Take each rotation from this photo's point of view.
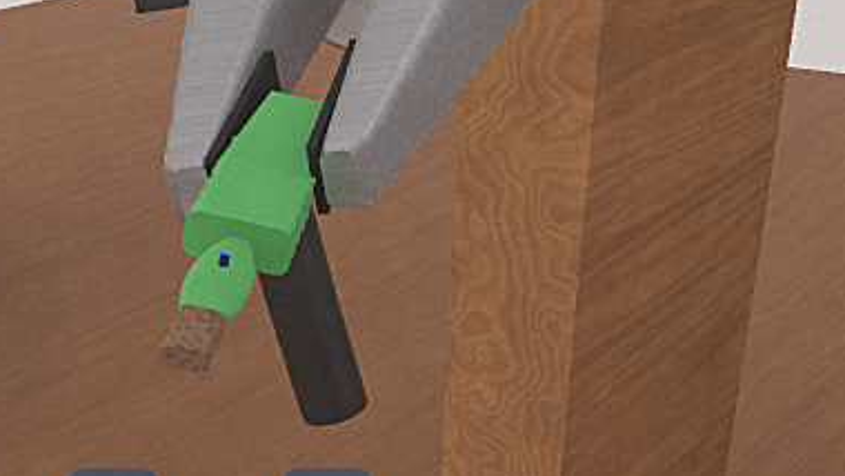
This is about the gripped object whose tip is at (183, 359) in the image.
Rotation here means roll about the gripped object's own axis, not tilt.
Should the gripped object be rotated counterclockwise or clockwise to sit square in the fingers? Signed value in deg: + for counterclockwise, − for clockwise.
20
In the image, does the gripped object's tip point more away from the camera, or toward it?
toward
